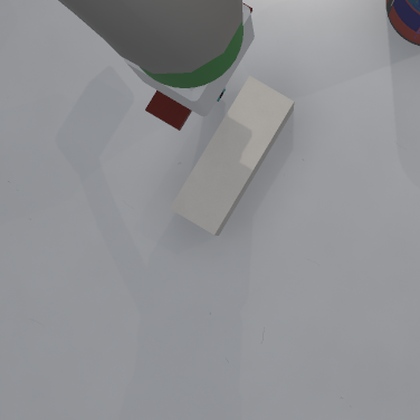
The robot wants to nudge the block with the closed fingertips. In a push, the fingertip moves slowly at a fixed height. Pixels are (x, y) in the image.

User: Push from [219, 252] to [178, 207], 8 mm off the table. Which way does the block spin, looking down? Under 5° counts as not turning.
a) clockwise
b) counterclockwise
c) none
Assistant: a
